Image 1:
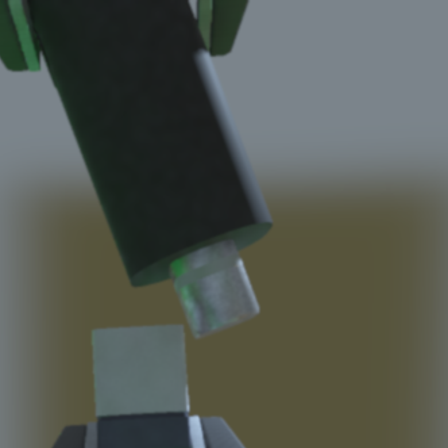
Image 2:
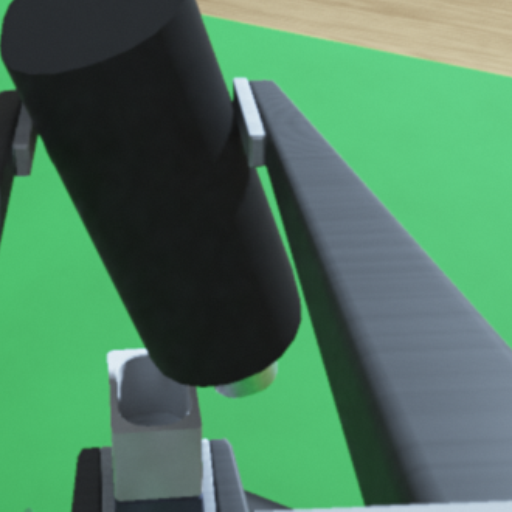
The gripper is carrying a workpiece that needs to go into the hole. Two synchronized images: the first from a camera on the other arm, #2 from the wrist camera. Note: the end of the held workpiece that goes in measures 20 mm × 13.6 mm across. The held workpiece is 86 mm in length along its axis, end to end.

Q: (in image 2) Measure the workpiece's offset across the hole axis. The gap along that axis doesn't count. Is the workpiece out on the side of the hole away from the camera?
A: Yes
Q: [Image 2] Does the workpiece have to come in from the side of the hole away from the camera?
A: Yes
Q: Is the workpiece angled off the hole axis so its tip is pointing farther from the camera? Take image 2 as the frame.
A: Yes
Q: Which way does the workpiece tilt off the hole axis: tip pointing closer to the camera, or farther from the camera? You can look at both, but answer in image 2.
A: Farther
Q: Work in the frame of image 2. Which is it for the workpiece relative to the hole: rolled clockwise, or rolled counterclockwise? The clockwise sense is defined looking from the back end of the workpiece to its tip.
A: Clockwise
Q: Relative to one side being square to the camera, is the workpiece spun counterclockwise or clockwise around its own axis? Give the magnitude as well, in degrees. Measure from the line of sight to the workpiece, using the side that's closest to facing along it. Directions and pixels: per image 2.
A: 10° clockwise
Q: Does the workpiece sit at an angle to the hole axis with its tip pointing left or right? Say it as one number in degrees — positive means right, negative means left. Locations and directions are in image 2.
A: +17
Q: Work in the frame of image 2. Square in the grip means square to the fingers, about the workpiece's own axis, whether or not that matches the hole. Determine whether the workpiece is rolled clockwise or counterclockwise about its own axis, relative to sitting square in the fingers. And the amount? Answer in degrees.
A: 2° counterclockwise
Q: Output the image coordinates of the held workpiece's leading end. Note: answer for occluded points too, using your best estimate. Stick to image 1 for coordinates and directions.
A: (226, 326)
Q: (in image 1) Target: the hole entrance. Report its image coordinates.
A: (138, 341)
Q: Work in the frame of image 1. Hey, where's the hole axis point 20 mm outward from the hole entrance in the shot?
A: (133, 246)
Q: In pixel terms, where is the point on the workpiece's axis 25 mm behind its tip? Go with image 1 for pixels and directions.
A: (183, 212)
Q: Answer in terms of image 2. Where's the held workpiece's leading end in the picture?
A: (242, 356)
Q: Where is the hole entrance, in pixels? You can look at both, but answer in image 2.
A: (152, 387)
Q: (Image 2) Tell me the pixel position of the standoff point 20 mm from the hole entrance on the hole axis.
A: (149, 302)
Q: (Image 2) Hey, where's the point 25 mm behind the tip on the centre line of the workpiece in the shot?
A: (205, 270)
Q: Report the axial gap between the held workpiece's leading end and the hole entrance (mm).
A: 3.1
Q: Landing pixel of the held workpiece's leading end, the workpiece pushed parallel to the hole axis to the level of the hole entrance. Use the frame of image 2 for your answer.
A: (242, 369)
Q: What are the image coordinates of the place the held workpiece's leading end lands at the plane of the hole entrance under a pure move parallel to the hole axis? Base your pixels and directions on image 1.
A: (227, 340)
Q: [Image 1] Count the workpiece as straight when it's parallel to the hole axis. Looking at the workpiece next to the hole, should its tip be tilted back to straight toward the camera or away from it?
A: Its tip should be tilted back toward the camera.
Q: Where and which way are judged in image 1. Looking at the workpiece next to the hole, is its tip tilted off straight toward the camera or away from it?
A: Its tip is tilted off away from the camera.
